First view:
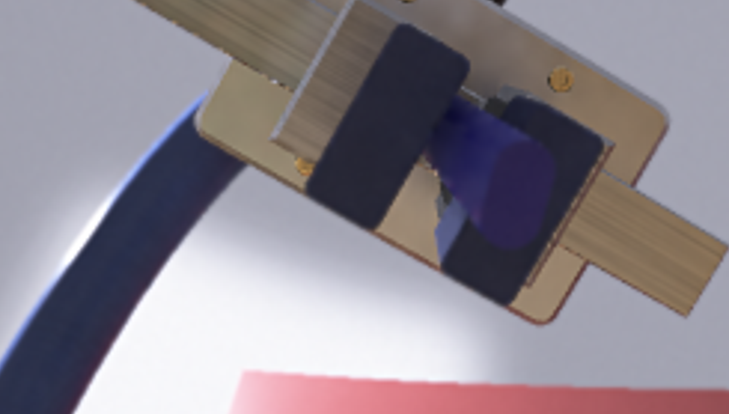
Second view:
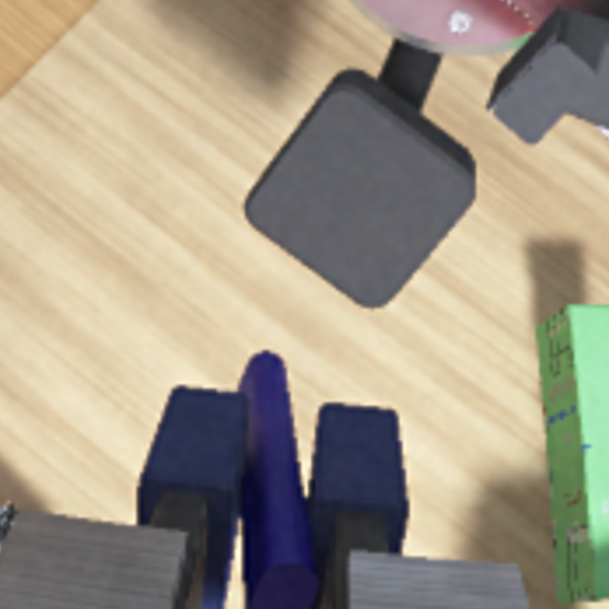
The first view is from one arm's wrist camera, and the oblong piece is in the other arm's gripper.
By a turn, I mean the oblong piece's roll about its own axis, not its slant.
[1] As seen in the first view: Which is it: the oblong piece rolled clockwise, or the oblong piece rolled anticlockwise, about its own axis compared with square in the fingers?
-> Anticlockwise
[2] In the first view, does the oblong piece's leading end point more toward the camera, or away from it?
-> Toward
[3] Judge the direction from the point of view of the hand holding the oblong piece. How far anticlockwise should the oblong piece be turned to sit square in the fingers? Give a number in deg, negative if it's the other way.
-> +15
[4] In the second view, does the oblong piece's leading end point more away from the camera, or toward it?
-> Away
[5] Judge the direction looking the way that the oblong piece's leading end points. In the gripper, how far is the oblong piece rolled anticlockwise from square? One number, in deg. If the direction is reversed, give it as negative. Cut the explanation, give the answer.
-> -15
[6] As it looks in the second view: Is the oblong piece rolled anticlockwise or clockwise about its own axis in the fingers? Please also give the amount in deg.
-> 15° clockwise
